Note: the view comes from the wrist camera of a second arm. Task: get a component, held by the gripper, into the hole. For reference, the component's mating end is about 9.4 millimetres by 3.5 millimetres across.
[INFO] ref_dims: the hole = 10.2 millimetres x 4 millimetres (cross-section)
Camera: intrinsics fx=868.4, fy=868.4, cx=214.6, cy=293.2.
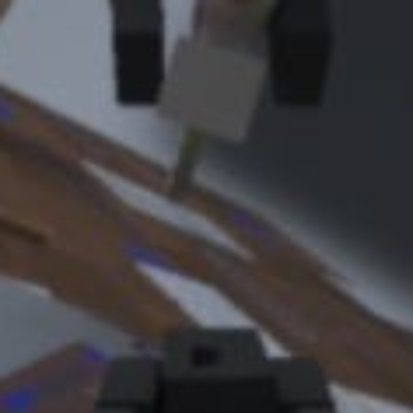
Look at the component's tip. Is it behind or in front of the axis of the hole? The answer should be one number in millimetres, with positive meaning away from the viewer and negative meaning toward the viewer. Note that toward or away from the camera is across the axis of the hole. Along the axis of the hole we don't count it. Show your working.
Tip at [173, 203], hole at [206, 355]
Gap along the axis ≈ 16.5 mm
Pushed straight in, it lands at [174, 292]
Its miss has a component of 61.8 px away from the viewer
Scale that way ≈ 1.68 px/mm
Offset = 61.8 / 1.68 = 36.8 mm
Answer: 36.8
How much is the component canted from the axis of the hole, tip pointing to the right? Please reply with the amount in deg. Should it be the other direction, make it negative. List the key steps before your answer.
Tip at [173, 203]
30 mm back along its center line: [223, 36]
If it were straight, that would be at [171, 28]
The difference has a component of 52.3 px to the right
At about 5.85 px/mm, that's 52.3 / 5.85 = 8.9 mm
Its rear end leans asin(8.9 / 30) = 17° that way, so its tip points to the left
Answer: -17
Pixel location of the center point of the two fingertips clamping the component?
[221, 72]
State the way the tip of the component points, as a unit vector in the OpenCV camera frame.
[-0.30, 0.93, 0.21]
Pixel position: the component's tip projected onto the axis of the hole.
[205, 241]
